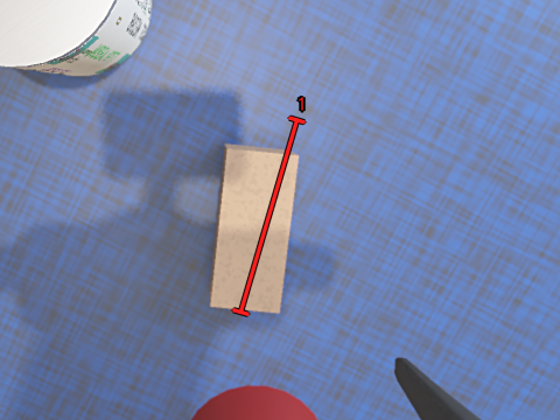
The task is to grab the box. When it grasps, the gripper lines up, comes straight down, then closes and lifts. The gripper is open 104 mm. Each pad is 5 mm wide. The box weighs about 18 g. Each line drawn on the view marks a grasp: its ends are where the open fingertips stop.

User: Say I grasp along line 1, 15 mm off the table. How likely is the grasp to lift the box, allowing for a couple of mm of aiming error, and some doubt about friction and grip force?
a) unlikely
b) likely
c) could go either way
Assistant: b
